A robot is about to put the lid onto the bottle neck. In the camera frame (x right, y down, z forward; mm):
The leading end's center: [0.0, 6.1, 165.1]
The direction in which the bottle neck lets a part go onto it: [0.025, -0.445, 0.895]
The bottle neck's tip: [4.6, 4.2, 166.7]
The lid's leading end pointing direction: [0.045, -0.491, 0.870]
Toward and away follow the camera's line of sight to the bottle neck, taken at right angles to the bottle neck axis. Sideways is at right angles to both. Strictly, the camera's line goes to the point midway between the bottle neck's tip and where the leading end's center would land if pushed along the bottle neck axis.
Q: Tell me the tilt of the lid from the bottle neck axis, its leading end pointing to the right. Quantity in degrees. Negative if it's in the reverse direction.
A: 1
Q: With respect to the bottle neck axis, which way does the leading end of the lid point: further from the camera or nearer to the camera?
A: nearer
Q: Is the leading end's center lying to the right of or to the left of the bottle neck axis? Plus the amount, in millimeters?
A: left, 4.5 mm
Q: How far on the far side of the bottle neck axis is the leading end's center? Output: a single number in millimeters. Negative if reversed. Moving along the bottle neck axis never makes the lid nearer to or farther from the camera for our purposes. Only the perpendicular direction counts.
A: 1.1
